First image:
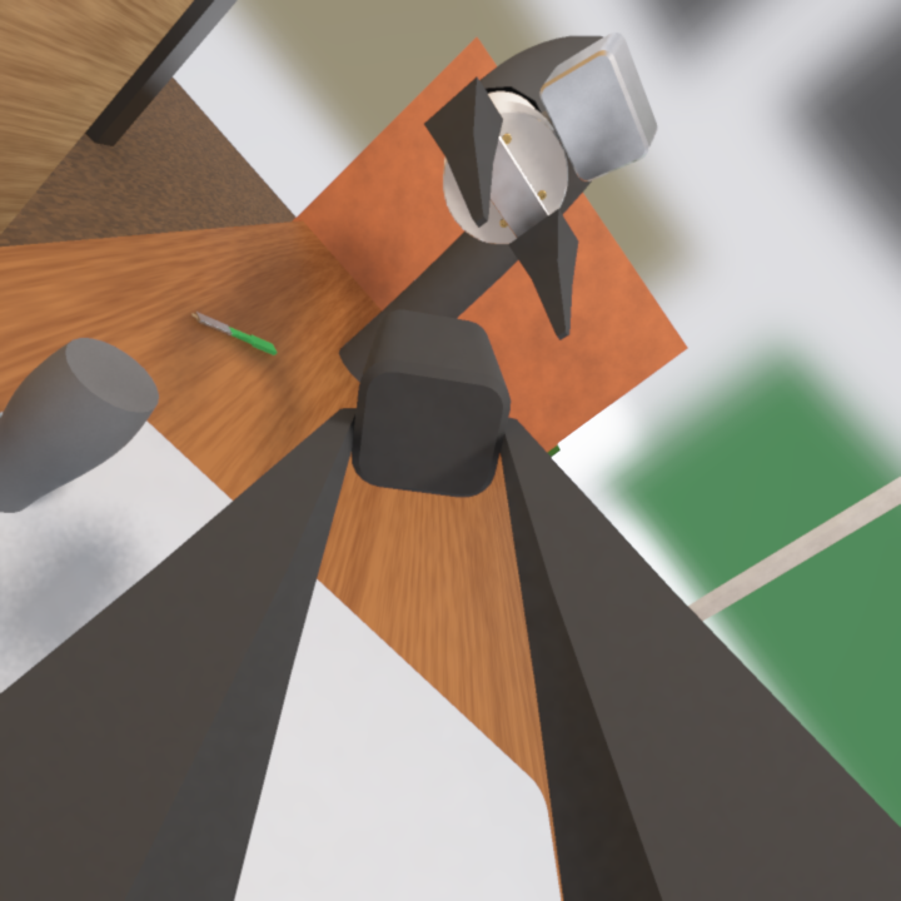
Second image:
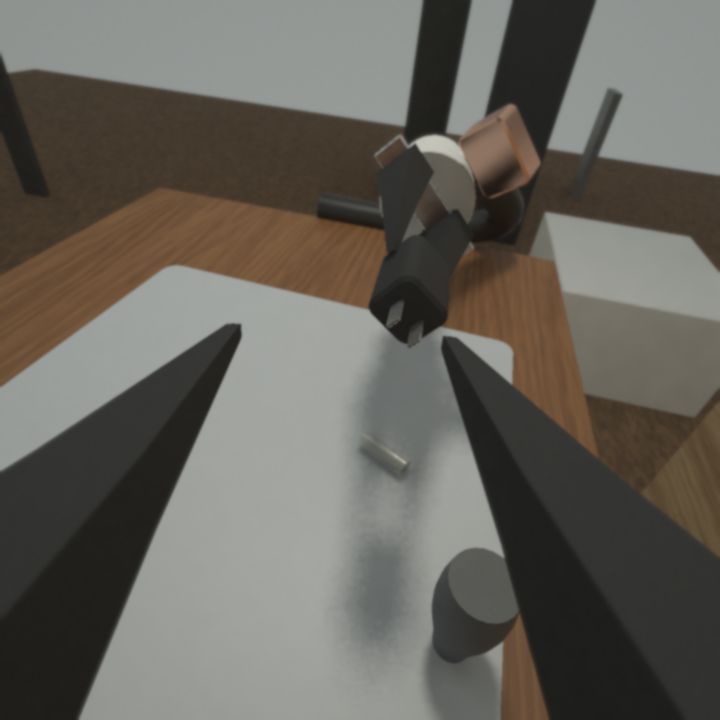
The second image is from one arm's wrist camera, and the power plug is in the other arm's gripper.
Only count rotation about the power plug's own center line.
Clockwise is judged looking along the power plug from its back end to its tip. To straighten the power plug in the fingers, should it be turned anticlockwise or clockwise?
anticlockwise

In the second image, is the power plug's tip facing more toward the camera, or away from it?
toward

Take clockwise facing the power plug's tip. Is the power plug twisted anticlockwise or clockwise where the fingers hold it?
anticlockwise

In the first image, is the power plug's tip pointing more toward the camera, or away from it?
away
